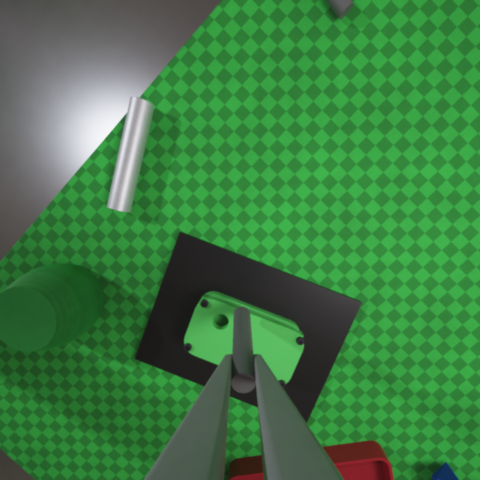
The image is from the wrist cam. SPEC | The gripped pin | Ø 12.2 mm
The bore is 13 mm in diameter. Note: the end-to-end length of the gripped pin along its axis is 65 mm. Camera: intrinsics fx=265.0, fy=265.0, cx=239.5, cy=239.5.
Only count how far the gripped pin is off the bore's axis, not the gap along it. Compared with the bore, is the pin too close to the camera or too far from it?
Too close

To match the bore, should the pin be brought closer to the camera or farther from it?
Farther

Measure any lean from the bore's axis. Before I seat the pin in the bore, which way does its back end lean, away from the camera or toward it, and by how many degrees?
Away from the camera, by 8 degrees.

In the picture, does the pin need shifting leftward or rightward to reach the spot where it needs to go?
It needs shifting leftward.

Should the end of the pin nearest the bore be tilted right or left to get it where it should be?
right

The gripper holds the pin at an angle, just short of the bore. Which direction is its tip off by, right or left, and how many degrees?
Left, 5 degrees
